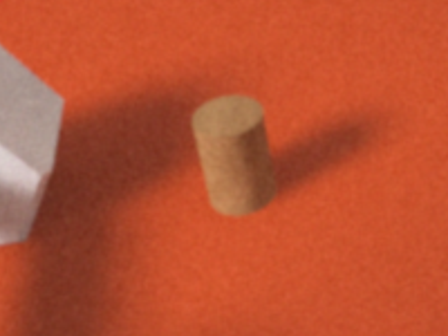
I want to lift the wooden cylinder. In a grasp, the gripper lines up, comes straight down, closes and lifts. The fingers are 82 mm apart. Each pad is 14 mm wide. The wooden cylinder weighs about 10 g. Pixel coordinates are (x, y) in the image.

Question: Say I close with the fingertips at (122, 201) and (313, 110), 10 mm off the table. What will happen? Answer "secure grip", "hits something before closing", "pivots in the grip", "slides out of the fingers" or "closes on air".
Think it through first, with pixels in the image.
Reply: Way in: clear.
The fingers overlap it by 26 mm from their tips.
Width at the pads: 20 mm
Once gripped, the pads press on it about 15° from head-on.
Weight: about 10 g
Center of mass: (235, 155), 10 mm horizontally from the middle of where it's gripped
The pads can hold that.
Answer: secure grip
